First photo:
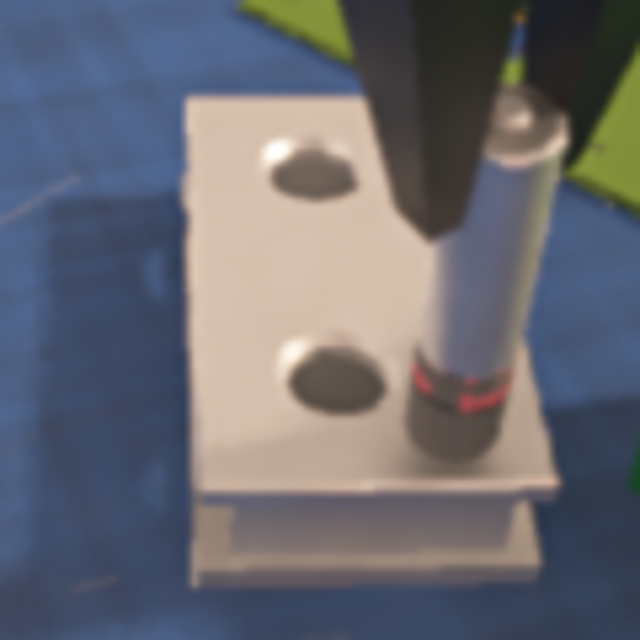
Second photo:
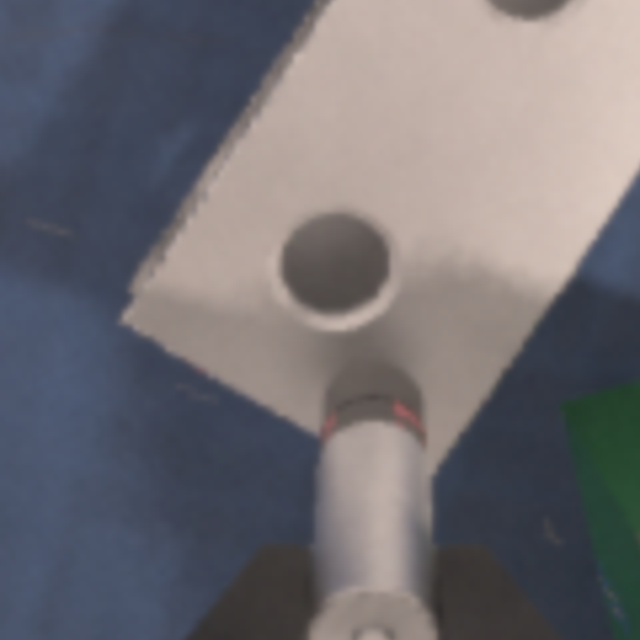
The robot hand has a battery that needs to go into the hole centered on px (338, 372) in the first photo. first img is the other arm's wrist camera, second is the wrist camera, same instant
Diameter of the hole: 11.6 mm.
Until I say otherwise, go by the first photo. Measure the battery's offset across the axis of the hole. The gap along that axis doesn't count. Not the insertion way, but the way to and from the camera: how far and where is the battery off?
8.1 mm too close to the camera
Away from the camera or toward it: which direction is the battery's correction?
Away from the camera.
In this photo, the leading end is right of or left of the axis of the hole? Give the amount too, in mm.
Right, 12.9 mm
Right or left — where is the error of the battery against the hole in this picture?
Right
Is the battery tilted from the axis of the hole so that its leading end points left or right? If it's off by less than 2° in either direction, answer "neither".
neither
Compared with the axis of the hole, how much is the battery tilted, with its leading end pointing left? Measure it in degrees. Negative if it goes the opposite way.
+1
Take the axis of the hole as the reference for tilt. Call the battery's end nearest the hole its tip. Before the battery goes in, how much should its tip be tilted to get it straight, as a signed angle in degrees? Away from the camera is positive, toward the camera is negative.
-8°
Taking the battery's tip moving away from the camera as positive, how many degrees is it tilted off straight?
8°
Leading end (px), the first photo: [452, 425]
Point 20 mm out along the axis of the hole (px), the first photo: [352, 230]
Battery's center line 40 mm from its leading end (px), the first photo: [502, 151]
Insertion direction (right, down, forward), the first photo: [0.01, 0.81, 0.59]
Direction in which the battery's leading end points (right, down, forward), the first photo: [0.02, 0.73, 0.69]
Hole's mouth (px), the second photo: [335, 268]
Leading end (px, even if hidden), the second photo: [373, 404]
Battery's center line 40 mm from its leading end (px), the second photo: [373, 613]
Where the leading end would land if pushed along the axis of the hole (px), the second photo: [371, 398]
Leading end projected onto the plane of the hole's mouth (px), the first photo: [449, 438]
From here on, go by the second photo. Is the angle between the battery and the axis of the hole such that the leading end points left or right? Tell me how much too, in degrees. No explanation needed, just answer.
Right, 6°
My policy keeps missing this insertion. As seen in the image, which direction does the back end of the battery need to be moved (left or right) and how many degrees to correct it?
Right, 6 degrees
